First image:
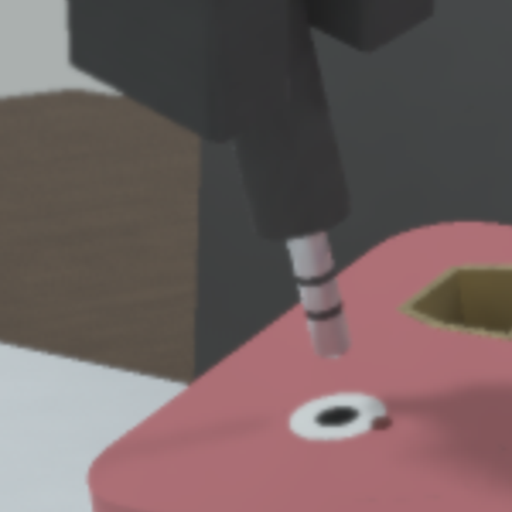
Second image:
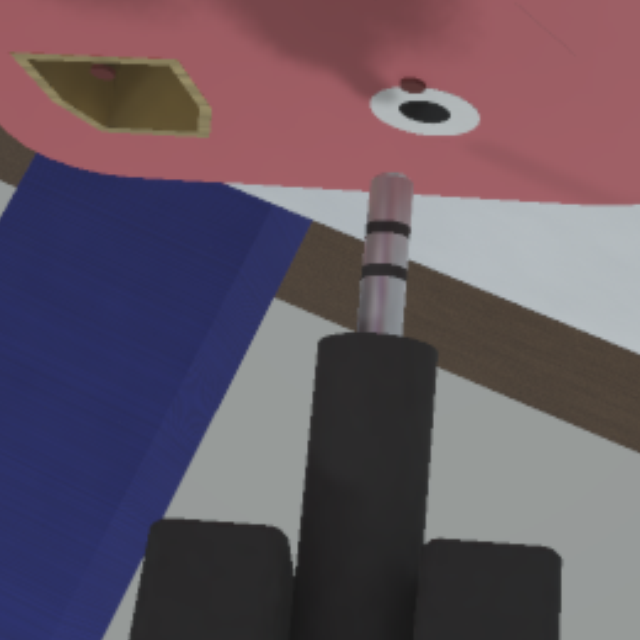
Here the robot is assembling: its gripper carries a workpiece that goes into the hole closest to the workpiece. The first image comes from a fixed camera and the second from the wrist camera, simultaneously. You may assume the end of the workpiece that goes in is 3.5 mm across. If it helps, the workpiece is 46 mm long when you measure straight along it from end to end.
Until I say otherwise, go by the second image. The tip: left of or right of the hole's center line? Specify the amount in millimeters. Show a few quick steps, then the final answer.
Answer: Tip at [392, 177], hole at [424, 111]
Gap along the axis ≈ 5.5 mm
Pushed straight in, it lands at [402, 114]
Its miss has a component of 21.1 px left
Scale that way ≈ 12.49 px/mm
Offset = 21.1 / 12.49 = 1.7 mm
Answer: left, 1.7 mm
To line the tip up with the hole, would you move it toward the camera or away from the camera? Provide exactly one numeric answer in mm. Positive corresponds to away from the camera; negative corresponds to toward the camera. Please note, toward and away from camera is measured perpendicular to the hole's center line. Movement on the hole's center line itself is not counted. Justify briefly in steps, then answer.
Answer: The second image: tip at [392, 177], hole at [424, 111]
The first image: tip at [334, 352], hole at [337, 417]
Let g be the gap along the axis, d the offset away from the second image's camera, and s the offset to the right in the second image
s ≈ -1.7 mm
In the second image it looks 5.5 mm out along the axis: 0.91 g + 0.42 d = 5.5
In the first image it looks 0.6 mm across the axis (right is positive): -0.6 d - 0.8 s = 0.6
Solving: g = 5.5 mm, d = 1.3 mm
Answer: -1.3
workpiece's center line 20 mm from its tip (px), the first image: [287, 157]
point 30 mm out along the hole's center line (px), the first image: [291, 116]
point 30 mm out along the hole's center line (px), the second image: [366, 480]
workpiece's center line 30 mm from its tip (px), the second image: [359, 560]
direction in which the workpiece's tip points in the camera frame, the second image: [0.08, -0.95, 0.31]
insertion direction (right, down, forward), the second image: [0.15, -0.93, 0.34]
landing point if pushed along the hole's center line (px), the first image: [342, 406]
